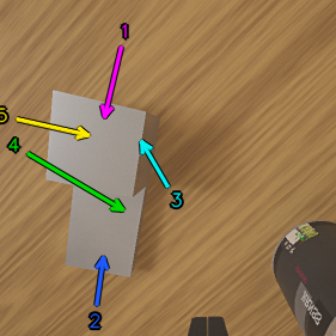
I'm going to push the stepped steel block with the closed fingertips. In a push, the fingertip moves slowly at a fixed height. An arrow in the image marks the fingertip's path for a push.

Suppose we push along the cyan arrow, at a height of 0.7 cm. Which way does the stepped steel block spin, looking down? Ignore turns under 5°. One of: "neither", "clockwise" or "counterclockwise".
counterclockwise
